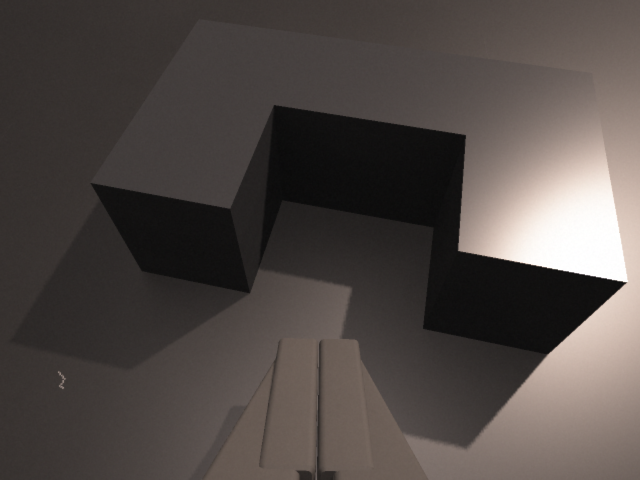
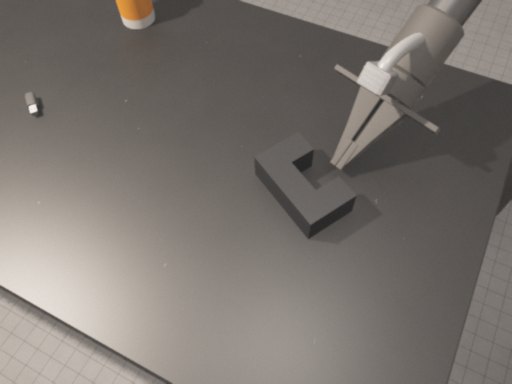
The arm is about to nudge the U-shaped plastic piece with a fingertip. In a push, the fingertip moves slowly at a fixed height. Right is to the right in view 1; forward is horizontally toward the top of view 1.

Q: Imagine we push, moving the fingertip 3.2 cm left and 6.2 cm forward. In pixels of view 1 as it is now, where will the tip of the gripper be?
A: [203, 148]

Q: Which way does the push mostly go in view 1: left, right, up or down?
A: up

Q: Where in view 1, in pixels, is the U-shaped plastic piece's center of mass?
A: [363, 163]

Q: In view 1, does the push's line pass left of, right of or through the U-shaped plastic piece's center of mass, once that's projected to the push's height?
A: Left of it

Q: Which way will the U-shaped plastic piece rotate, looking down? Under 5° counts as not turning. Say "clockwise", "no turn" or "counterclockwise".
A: clockwise
